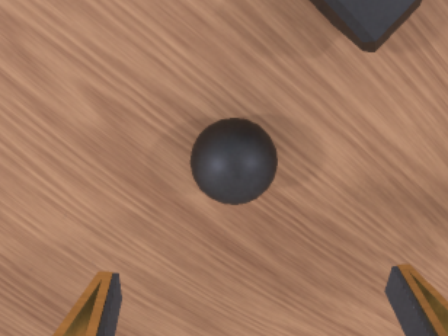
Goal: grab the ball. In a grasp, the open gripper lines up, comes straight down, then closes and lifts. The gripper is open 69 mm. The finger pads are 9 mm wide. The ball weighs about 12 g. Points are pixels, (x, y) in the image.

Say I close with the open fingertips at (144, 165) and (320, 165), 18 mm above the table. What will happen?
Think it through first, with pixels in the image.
Way in: clear.
The fingers overlap it by 15 mm from their tips.
Width at the pads: 33 mm
Once gripped, the pads press on it about 10° from head-on.
Weight: about 12 g
Center of mass: (233, 161), 1 mm horizontally from the middle of where it's gripped
The pads can hold that.
Answer: It's held firmly, and lifts cleanly.
